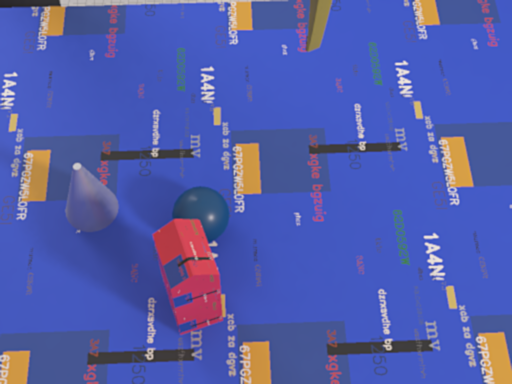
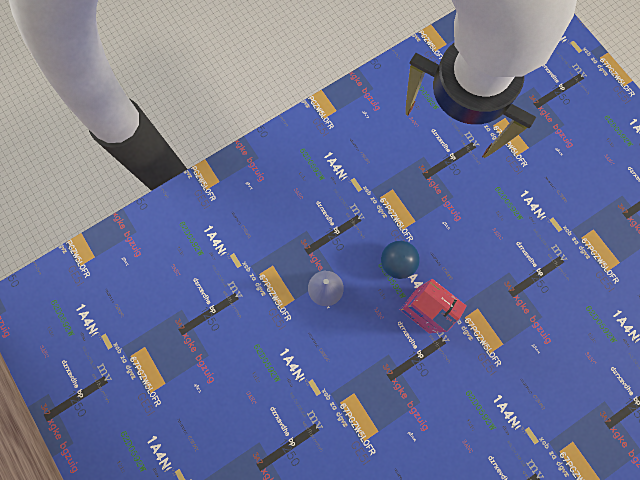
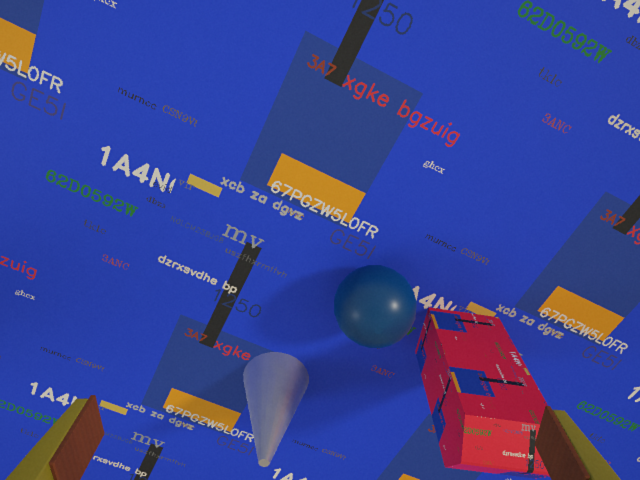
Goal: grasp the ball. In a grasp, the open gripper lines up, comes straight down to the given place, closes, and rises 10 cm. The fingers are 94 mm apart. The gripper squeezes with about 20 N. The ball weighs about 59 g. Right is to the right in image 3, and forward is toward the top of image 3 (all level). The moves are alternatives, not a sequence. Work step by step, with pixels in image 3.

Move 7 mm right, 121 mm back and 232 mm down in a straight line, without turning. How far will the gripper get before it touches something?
Path of the gripper's tip: (319, 419) to (333, 304)
Height above the table: 236 mm to 5 mm
After 209 mm, a finger hits the ball at (405, 320).
Answer: About 209 mm

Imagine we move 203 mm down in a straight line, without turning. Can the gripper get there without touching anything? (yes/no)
Path of the gripper's tip: (319, 419) to (325, 159)
Height above the table: 236 mm to 34 mm
Nothing is in the way.
Answer: yes

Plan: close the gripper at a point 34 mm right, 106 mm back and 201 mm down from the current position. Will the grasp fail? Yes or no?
Open fingertips: (305, 310) and (442, 313)
Their height above the table: 36 mm
Way in: clear.
The fingers overlap it by 22 mm from their tips.
Width at the pads: 54 mm
Once gripped, the pads press on it about 10° from head-on.
Weight: about 59 g
Center of mass: (374, 306), 1 mm horizontally from the middle of where it's gripped
The pads can hold that.
Answer: No

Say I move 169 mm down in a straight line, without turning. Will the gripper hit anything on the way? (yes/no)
Path of the gripper's tip: (319, 419) to (324, 176)
Height above the table: 236 mm to 67 mm
Nothing is in the way.
Answer: no

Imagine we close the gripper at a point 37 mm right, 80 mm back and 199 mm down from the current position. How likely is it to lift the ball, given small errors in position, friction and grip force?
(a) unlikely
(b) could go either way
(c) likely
Open fingertips: (308, 278) and (451, 281)
Their height above the table: 37 mm
Way in: clear.
The fingers overlap it by 11 mm from their tips.
They meet a corner or a slope.
That's too steep for friction to hold.
Answer: a
